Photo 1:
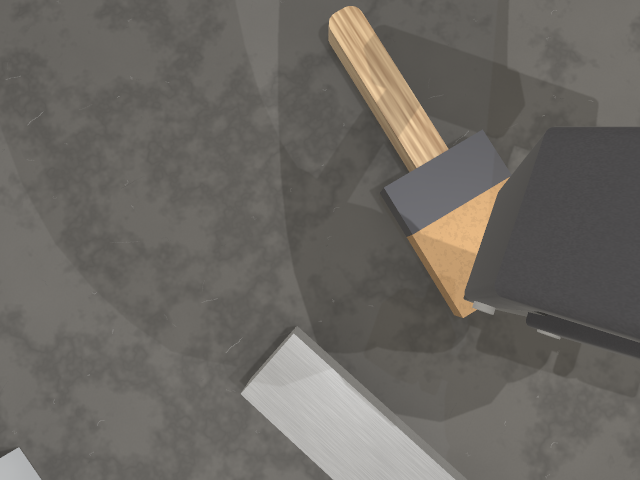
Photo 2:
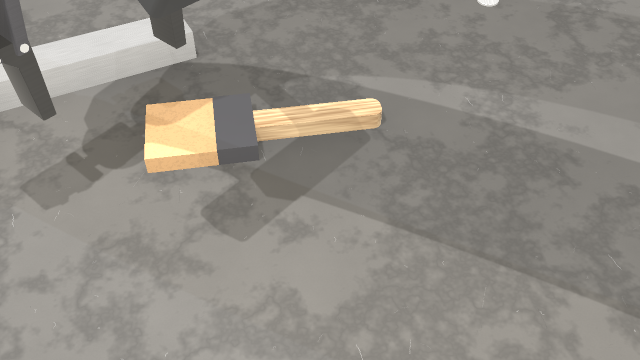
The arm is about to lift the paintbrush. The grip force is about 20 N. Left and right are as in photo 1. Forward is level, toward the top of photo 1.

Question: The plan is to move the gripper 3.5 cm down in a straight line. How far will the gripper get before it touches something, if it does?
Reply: All the way
